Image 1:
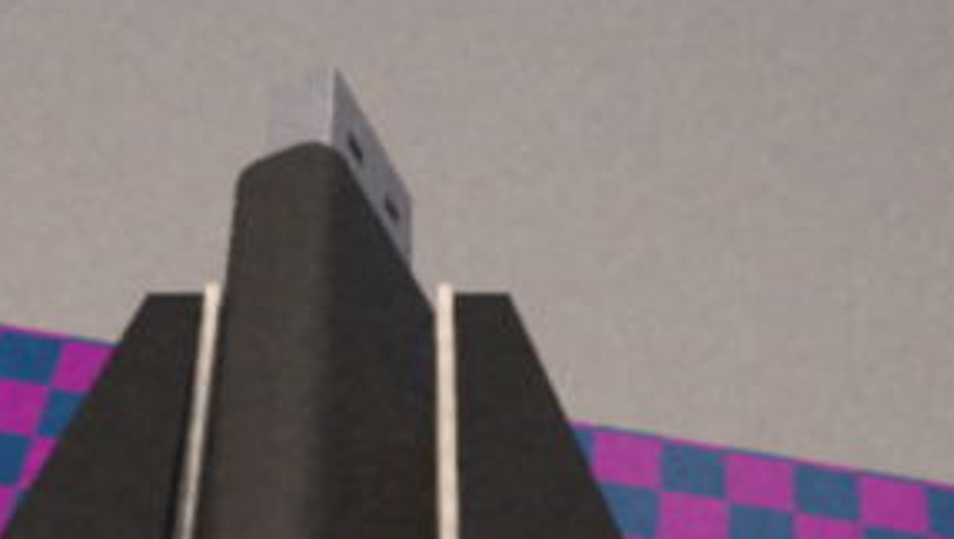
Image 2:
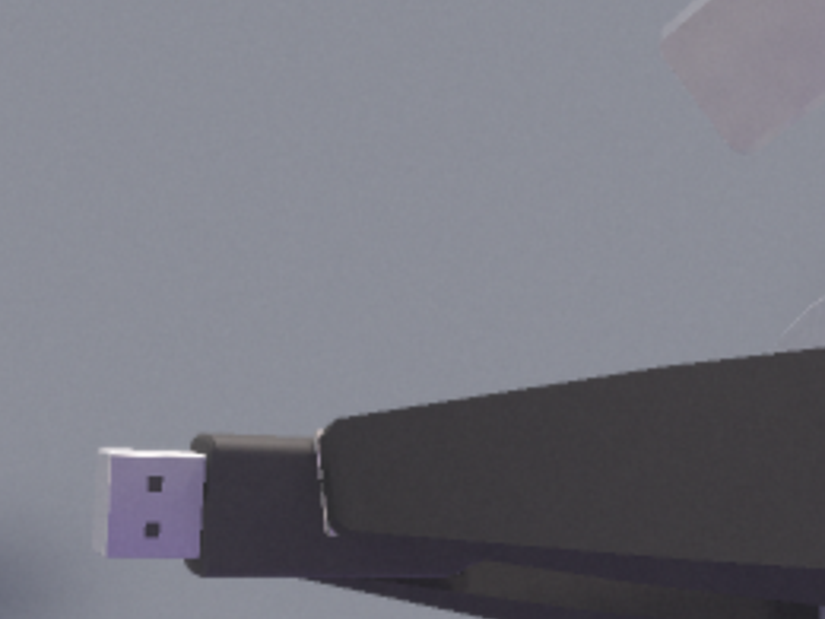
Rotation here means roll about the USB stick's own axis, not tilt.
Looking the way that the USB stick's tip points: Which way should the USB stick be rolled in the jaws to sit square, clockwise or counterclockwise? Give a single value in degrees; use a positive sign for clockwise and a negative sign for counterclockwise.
25.2
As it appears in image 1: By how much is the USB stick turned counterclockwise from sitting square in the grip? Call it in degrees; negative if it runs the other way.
25.2
